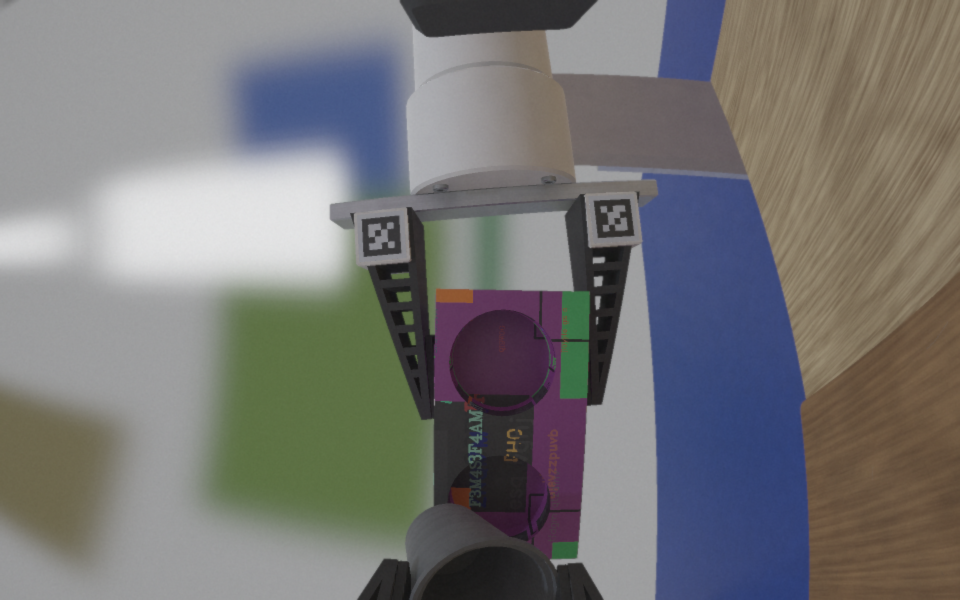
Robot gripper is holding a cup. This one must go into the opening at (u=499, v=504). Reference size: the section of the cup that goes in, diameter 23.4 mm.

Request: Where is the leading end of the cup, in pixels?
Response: (445, 540)
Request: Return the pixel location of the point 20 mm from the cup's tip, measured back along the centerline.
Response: (465, 572)
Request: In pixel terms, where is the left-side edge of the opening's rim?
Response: (447, 501)
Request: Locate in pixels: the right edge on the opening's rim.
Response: (550, 506)
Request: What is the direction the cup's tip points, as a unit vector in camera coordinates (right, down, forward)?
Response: [-0.30, 0.04, 0.95]
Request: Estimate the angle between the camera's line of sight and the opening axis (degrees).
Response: 21
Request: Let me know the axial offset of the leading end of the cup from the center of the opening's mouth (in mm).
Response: 12.1
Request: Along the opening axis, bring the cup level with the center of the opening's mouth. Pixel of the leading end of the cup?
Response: (448, 524)
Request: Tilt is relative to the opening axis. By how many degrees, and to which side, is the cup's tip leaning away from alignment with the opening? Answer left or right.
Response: 18 degrees, left
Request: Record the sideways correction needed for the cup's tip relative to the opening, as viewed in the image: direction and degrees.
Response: Right, 18°
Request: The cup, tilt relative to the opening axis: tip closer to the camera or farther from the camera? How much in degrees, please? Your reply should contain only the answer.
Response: 1 degree farther
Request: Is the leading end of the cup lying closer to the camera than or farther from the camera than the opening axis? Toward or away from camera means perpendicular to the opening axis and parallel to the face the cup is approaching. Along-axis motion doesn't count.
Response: farther
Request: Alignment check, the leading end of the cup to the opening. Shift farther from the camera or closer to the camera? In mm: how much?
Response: 8.0 mm closer
